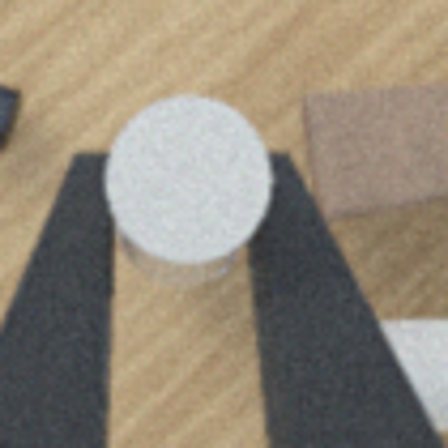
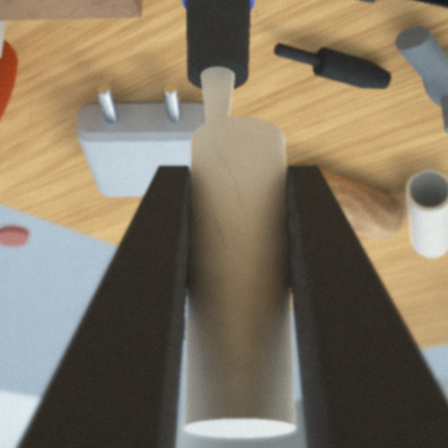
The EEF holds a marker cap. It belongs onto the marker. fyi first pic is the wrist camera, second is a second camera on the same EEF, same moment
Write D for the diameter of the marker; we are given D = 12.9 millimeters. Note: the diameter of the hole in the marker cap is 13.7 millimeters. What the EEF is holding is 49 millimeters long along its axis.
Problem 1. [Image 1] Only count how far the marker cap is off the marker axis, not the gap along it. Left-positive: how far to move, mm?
-3.7 mm
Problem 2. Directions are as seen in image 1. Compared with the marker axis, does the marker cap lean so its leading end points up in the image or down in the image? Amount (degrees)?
1° up
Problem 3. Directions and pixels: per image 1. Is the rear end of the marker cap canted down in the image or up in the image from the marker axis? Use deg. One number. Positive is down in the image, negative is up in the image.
1
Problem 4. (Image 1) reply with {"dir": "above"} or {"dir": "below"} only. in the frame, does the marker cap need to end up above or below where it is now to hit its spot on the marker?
{"dir": "above"}
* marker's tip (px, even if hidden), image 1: [206, 200]
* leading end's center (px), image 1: [179, 221]
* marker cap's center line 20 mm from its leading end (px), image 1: [182, 206]
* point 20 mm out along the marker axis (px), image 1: [212, 181]
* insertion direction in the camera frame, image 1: [-0.03, 0.35, 0.94]
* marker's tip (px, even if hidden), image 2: [217, 128]
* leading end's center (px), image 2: [238, 139]
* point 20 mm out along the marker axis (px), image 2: [216, 231]
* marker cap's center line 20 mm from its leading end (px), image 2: [238, 246]
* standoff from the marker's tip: 3.9 mm
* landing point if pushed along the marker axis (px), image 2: [237, 119]
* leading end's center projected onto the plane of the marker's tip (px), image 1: [179, 224]
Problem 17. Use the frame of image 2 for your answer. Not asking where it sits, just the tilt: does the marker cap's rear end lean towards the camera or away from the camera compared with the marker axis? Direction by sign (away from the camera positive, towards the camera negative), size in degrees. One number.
-1
